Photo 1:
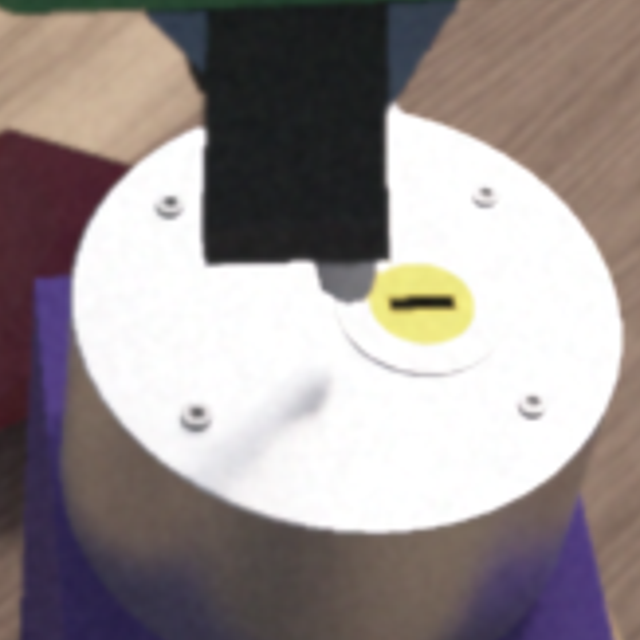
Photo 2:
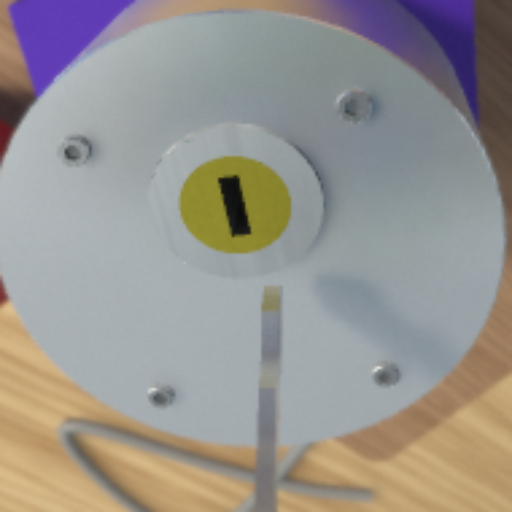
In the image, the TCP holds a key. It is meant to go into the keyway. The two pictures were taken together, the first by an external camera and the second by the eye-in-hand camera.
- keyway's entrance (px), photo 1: (422, 303)
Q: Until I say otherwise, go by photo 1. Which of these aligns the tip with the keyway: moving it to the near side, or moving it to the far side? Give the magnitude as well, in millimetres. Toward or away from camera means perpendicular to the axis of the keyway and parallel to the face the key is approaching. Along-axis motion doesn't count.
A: 6.3 mm to the far side
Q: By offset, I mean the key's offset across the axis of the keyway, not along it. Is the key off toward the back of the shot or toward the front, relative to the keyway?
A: Toward the front
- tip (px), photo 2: (273, 291)
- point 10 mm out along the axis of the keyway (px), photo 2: (225, 246)
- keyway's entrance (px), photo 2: (235, 206)
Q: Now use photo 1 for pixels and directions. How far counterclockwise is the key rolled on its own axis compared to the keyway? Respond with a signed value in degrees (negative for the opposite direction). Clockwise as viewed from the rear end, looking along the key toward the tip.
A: -8
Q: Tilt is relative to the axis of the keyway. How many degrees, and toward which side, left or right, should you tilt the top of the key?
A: 14 degrees, right
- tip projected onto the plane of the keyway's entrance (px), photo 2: (276, 267)
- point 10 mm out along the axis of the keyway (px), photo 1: (433, 251)
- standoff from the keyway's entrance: 5.6 mm
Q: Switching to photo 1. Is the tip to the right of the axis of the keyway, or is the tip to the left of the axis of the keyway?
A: left
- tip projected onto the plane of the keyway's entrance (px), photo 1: (348, 327)
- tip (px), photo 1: (354, 298)
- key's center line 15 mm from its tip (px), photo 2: (269, 390)
